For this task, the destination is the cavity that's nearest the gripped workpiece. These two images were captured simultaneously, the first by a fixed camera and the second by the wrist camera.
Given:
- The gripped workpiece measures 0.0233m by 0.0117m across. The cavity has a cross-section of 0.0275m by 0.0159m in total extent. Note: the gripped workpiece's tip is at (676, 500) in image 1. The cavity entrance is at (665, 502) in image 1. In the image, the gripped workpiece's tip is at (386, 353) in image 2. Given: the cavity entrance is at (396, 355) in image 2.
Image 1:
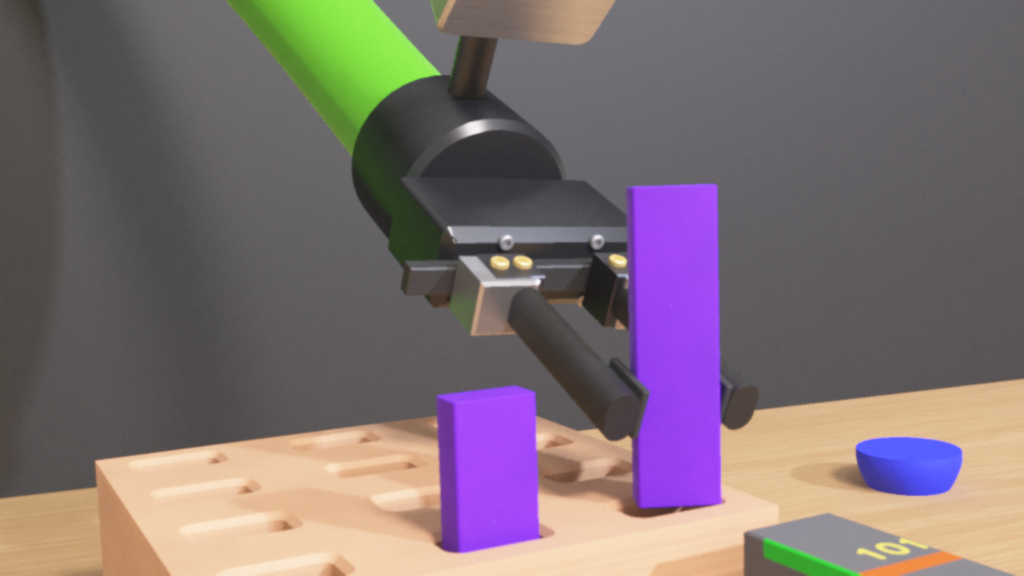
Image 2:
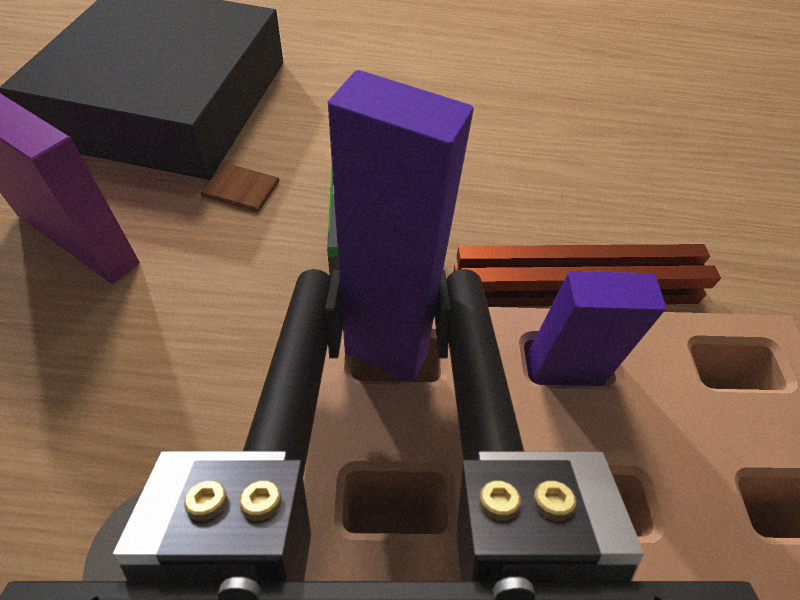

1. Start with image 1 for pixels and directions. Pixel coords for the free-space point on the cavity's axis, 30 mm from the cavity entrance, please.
(663, 396)
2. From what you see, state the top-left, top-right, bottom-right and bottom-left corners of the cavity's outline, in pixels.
(608, 503), (690, 488), (723, 501), (639, 517)
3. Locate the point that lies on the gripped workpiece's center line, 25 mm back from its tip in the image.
(674, 413)
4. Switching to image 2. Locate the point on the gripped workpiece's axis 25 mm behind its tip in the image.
(388, 307)
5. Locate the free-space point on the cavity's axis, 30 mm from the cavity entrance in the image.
(401, 299)
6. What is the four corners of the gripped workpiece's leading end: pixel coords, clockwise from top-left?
(360, 324), (428, 352), (413, 383), (343, 353)
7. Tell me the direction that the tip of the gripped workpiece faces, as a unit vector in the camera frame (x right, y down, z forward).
[-0.05, 0.57, 0.82]
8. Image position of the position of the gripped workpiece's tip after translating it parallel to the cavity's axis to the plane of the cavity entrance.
(385, 353)
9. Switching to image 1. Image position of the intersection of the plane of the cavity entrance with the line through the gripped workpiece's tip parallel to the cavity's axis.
(676, 501)
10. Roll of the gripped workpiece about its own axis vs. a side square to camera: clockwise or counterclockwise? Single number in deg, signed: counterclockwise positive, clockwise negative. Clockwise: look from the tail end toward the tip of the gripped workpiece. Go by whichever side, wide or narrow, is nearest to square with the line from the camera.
10
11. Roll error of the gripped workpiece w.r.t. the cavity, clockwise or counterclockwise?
clockwise
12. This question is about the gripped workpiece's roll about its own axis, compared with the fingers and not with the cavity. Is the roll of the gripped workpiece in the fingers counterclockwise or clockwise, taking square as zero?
clockwise
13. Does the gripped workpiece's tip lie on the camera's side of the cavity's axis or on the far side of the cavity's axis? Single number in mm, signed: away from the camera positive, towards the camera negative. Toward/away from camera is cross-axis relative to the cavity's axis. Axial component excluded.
1.4
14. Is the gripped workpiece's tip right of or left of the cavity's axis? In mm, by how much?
right, 2.9 mm
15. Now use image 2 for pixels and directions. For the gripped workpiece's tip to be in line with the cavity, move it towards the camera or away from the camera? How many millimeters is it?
towards, 0.3 mm
